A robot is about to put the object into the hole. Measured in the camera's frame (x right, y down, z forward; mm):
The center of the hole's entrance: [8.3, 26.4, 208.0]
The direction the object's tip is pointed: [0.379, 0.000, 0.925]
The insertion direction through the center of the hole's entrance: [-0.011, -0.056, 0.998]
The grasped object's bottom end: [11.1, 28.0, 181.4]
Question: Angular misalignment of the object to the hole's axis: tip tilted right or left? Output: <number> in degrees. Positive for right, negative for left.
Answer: 23

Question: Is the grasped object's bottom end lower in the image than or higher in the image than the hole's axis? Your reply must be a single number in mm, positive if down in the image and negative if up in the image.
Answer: 0

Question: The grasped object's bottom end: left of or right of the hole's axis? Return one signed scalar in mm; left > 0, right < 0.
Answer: -2

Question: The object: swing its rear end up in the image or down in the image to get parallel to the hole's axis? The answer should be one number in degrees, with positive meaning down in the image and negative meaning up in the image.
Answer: 3
